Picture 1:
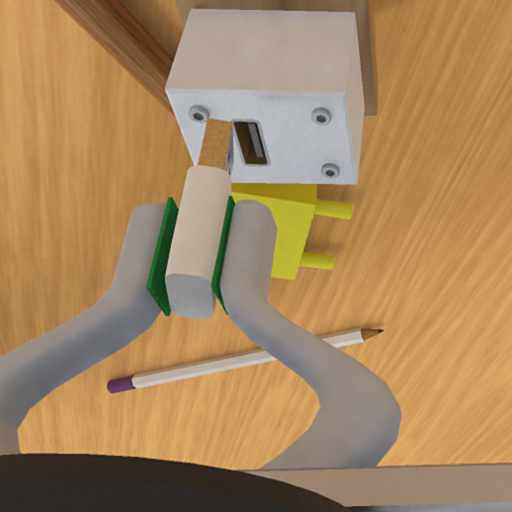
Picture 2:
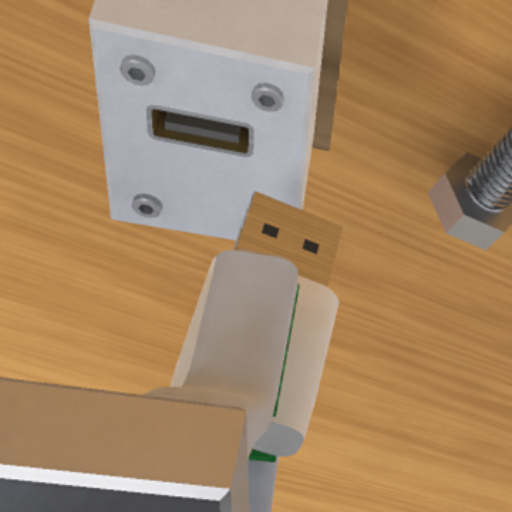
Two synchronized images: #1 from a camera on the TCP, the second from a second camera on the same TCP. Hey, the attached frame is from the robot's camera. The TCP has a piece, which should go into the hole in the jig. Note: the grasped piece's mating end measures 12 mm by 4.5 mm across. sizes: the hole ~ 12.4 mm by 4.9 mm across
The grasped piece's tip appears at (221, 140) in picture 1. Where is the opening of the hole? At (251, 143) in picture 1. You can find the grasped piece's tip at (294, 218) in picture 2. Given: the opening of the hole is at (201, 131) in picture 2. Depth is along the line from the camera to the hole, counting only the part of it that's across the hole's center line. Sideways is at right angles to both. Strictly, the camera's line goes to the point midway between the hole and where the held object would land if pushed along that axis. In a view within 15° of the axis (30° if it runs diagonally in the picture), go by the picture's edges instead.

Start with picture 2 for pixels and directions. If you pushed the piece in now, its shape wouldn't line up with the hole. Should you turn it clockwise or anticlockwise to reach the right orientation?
Turn it anticlockwise.
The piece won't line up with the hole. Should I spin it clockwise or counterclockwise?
Spin it 13° counterclockwise.
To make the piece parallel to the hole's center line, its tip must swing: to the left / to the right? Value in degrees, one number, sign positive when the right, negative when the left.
-5
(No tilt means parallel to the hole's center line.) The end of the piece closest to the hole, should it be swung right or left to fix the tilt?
It should be swung left.
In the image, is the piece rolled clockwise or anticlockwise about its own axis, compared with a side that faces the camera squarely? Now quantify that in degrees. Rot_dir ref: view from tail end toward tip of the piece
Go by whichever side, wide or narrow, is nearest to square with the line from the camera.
Clockwise, 6°
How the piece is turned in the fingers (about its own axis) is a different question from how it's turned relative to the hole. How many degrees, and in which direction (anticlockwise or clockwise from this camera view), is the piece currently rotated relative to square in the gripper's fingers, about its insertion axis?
15°, clockwise
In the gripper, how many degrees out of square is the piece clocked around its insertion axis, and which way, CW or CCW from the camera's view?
15° CW
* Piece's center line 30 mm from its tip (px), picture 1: (194, 277)
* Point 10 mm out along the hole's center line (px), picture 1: (243, 177)
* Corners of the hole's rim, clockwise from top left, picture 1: (232, 121), (256, 121), (268, 164), (245, 164)
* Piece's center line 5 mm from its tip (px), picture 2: (287, 245)
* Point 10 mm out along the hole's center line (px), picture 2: (188, 183)
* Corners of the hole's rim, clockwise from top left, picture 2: (151, 107), (249, 127), (248, 153), (152, 135)
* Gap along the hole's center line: 13.5 mm
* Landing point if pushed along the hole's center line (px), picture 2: (305, 148)
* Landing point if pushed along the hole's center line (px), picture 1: (232, 92)
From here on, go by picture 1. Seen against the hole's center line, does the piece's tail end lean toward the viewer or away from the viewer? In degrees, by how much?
Away, 5°
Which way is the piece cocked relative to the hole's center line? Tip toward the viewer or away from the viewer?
Toward
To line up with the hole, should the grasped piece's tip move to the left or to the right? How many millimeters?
Right, 5.7 mm
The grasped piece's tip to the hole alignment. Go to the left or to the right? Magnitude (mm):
Right, 5.7 mm
